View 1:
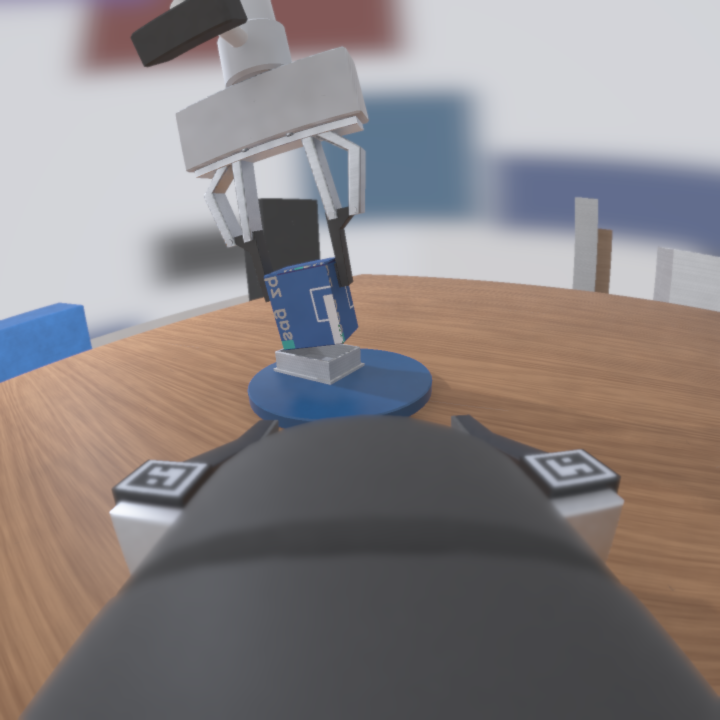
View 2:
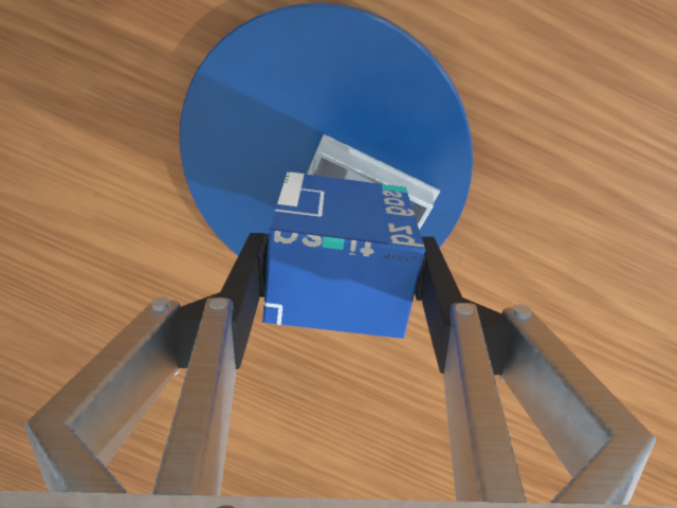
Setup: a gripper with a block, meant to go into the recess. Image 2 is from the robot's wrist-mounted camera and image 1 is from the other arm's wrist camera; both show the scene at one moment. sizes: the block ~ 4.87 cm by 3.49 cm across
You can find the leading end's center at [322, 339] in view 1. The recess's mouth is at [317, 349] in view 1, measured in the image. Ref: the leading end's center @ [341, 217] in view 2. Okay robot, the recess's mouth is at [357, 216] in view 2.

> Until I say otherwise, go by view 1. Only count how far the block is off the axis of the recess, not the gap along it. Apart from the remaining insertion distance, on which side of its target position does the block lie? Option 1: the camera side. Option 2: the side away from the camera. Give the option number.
1
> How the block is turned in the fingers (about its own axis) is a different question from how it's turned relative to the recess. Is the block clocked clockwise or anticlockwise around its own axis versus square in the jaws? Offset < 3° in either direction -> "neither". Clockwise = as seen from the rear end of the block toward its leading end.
clockwise
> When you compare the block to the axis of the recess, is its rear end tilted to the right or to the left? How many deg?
10° left
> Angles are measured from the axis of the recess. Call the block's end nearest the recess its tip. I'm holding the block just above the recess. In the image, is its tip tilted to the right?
Yes
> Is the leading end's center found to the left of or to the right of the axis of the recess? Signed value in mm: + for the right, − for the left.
4.2
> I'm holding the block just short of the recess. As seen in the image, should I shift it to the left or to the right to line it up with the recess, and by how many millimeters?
To the left, 4.2 mm
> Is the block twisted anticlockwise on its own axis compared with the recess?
yes
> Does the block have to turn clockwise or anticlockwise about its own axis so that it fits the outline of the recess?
clockwise
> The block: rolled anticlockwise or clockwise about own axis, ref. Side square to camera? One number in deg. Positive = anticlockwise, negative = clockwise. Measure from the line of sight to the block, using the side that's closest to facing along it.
-27
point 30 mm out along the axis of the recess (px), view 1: [314, 311]
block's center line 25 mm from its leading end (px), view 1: [314, 307]
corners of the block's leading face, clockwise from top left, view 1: [285, 350], [304, 335], [357, 328], [343, 343]
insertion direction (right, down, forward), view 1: [0.04, 0.94, 0.33]
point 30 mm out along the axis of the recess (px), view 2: [346, 249]
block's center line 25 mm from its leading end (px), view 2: [341, 243]
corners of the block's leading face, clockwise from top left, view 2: [289, 173], [403, 188], [389, 258], [283, 245]
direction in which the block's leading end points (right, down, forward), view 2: [0.01, -0.46, 0.89]
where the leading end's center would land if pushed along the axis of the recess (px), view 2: [344, 208]
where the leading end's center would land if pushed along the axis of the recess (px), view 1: [322, 350]
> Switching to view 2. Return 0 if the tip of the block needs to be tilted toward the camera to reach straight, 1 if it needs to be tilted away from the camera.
0
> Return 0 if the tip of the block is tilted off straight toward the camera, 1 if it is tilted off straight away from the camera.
1
